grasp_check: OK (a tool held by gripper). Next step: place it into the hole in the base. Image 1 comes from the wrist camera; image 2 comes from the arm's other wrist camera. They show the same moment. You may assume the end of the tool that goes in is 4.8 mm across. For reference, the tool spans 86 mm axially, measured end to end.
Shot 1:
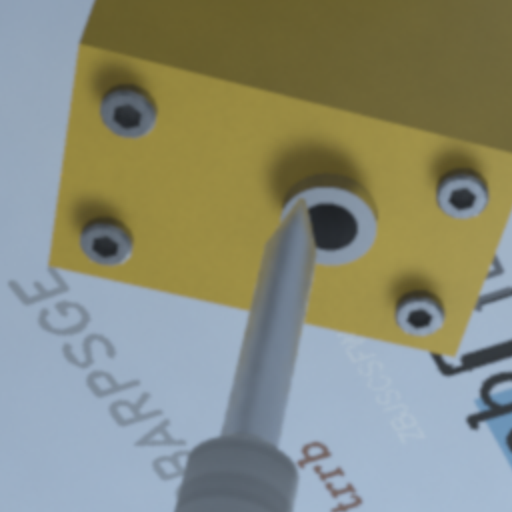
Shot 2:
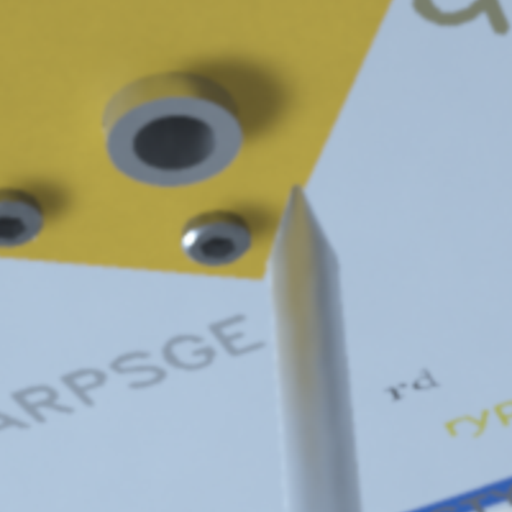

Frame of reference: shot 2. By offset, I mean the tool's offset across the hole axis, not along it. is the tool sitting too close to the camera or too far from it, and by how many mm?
too close to the camera, 0.7 mm

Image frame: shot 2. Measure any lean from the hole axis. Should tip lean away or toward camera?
toward

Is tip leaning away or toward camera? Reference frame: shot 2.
away

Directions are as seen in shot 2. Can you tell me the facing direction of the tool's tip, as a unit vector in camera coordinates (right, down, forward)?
[-0.17, -0.81, 0.56]

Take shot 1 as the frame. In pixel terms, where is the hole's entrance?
(328, 227)

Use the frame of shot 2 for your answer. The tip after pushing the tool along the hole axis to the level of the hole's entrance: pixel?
(283, 120)

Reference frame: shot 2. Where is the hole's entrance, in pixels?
(174, 143)

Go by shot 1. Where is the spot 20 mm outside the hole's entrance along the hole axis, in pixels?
(313, 359)

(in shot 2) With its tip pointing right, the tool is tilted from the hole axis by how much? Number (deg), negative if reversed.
5.0

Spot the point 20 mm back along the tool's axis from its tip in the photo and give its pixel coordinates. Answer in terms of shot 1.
(268, 356)

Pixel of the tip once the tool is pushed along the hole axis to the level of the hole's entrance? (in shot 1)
(307, 161)

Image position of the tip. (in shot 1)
(302, 200)

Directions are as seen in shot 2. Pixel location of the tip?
(296, 188)

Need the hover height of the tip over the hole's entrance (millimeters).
6.4

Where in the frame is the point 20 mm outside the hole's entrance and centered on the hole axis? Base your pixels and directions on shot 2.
(212, 367)

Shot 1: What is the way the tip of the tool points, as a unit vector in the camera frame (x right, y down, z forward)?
[0.07, -0.75, 0.66]

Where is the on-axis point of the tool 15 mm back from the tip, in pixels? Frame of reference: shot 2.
(310, 350)
